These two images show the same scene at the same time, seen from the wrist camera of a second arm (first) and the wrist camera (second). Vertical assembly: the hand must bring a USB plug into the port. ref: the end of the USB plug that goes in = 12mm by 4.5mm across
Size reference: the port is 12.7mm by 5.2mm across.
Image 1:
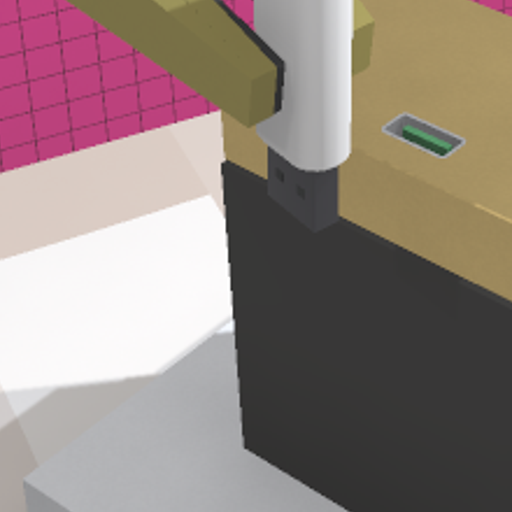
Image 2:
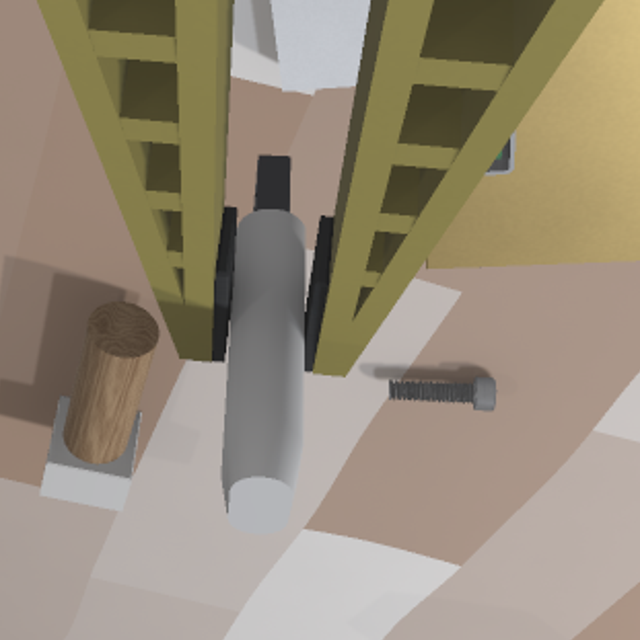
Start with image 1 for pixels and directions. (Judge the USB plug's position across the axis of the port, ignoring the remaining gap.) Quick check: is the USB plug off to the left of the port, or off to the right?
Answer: It's off to the left.

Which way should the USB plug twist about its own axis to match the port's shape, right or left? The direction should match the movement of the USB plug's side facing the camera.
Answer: right

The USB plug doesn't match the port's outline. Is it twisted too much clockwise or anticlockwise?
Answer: clockwise

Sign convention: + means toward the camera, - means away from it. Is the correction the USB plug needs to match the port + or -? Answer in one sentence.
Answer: The correction is -.

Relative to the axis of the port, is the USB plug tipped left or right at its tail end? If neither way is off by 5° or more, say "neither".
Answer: neither
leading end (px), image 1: (302, 208)
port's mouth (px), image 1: (423, 135)
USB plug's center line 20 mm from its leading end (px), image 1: (302, 96)
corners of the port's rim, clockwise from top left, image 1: (383, 129), (404, 114), (463, 141), (443, 156)
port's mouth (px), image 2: (490, 136)
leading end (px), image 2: (271, 185)
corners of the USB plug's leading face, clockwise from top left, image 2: (258, 153), (291, 155), (284, 215), (252, 213)
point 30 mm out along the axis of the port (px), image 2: (505, 298)
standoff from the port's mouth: 5.0 mm
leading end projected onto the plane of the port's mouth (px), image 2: (273, 161)
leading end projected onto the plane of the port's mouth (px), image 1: (304, 235)

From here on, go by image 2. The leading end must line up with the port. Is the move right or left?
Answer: right

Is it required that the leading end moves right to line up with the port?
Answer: yes
